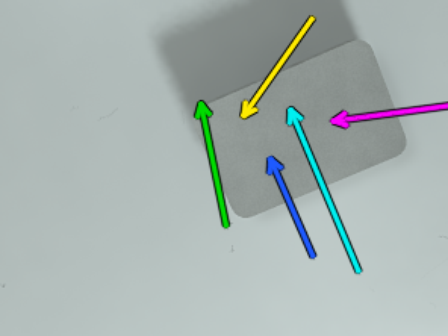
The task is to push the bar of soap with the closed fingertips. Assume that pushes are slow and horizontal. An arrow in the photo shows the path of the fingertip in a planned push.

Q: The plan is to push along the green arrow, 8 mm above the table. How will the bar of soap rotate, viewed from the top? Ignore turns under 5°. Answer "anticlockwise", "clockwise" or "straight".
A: clockwise
